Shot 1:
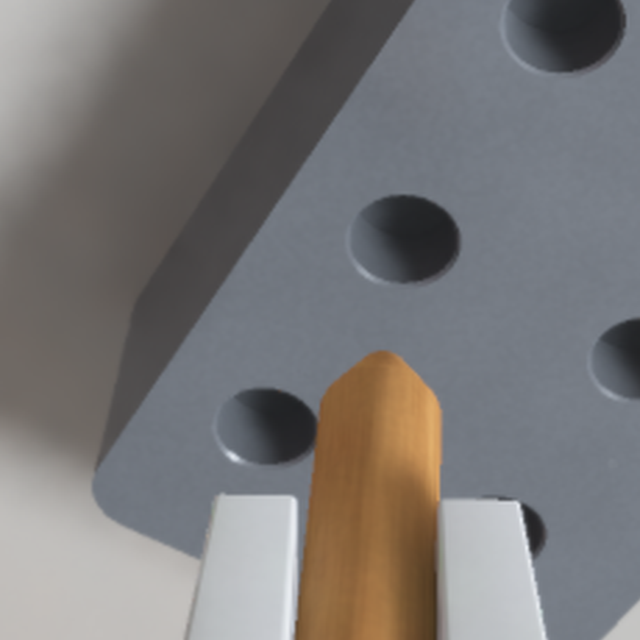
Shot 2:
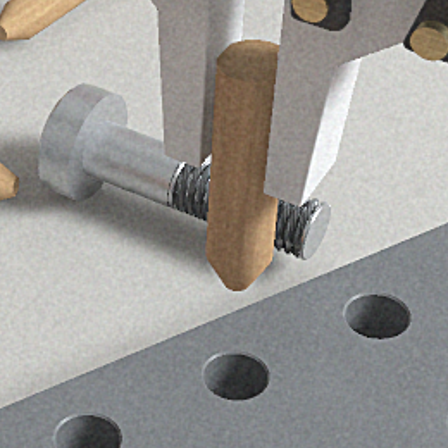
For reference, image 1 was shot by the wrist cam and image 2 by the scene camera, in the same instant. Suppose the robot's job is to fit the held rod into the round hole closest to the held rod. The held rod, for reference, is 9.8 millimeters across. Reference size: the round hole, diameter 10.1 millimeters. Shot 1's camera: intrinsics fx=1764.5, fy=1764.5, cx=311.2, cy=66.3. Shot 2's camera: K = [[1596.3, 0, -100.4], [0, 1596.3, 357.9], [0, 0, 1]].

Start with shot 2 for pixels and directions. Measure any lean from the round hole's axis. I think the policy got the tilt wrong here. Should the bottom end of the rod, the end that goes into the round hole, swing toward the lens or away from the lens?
away
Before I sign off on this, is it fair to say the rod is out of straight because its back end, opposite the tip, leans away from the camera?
Yes
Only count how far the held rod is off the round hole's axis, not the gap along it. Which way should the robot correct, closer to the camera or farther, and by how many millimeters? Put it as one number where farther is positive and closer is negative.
-1.4 mm
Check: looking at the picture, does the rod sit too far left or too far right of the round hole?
Too far left
